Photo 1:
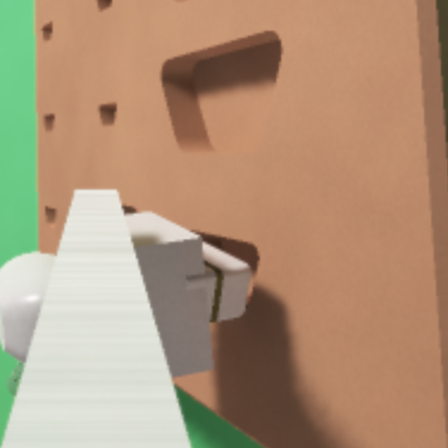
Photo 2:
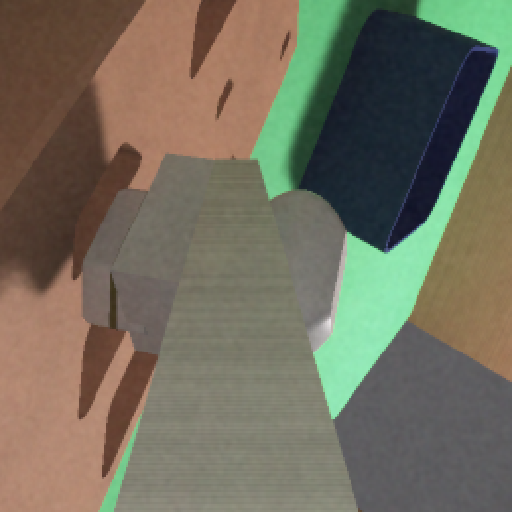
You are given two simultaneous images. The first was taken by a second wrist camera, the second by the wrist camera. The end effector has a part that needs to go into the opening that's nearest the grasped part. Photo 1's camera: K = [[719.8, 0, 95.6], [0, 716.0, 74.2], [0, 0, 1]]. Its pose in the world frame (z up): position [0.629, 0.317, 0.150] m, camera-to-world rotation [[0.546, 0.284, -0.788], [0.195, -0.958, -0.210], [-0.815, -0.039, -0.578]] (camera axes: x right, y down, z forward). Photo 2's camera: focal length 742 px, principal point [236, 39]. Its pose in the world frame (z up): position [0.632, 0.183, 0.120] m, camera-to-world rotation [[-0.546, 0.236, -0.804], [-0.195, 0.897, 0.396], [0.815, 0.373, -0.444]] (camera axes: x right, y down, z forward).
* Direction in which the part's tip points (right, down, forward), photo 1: [0.96, -0.09, 0.26]
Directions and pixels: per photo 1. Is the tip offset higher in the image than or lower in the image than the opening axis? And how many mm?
1.2 mm lower
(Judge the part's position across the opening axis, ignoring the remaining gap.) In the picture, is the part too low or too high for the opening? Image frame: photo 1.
It's too low in the picture.
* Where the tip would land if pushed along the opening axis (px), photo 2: [86, 235]
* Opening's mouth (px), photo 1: [219, 268]
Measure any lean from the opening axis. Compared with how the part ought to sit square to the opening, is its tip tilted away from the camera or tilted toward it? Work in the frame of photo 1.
Toward it
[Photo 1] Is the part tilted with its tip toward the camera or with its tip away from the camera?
It's tilted 6° with its tip toward the camera.
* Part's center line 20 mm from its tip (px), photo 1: [105, 295]
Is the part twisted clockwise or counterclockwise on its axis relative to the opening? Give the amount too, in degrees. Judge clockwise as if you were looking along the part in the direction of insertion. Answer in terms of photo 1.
5 deg clockwise
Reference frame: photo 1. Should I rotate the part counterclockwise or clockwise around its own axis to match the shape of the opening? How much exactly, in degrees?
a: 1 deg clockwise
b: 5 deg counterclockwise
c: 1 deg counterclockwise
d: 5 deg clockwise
b
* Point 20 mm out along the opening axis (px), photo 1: [114, 278]
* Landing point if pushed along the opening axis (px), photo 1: [240, 274]
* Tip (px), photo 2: [107, 241]
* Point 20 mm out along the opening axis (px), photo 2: [217, 231]
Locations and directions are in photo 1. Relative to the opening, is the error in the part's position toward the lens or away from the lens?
Toward the lens
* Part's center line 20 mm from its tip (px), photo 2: [226, 261]
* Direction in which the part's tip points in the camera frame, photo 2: [-0.96, -0.09, 0.26]
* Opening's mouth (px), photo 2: [106, 199]
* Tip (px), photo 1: [220, 275]
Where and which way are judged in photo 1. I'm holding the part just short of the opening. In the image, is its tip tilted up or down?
Up
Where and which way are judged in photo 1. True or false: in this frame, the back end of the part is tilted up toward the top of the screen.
False
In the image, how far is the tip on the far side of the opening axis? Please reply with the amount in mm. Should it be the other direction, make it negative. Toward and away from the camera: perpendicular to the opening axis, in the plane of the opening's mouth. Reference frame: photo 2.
-3.4
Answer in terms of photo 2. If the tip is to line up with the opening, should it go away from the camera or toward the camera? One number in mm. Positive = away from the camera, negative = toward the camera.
3.4
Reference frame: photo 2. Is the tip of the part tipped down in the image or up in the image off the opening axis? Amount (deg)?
7 deg down
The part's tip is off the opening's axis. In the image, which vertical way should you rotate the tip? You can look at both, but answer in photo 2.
Up
